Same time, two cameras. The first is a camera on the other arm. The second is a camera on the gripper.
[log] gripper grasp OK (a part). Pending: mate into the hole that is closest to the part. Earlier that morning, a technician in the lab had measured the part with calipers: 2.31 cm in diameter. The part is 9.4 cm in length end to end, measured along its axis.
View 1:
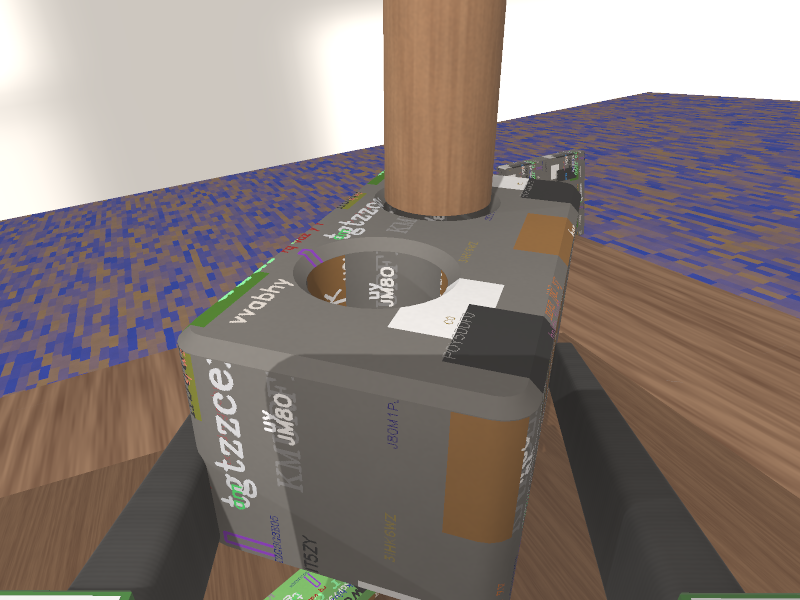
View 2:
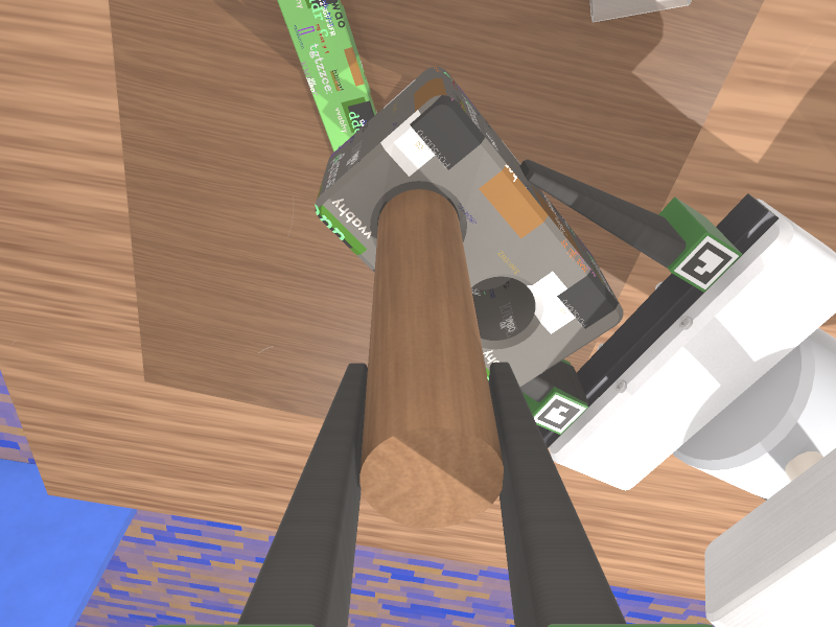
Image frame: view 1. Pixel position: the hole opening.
(437, 198)
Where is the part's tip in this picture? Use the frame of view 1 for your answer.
(437, 197)
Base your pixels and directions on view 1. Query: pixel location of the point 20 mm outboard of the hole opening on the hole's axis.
(441, 104)
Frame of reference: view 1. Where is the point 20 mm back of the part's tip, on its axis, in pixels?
(440, 102)
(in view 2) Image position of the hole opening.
(418, 227)
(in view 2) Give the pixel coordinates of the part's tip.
(418, 227)
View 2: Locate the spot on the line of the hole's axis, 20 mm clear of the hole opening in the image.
(420, 259)
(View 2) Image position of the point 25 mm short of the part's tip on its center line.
(421, 270)
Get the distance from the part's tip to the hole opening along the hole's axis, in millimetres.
0 mm
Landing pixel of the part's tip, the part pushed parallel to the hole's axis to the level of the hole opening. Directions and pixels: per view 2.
(418, 227)
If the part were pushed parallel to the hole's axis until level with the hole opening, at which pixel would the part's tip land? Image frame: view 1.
(437, 198)
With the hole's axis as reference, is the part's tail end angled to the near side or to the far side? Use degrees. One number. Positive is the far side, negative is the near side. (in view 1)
0
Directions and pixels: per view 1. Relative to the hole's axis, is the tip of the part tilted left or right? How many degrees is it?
right, 1°
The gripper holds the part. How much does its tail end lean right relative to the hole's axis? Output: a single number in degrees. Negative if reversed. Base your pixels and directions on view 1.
-1
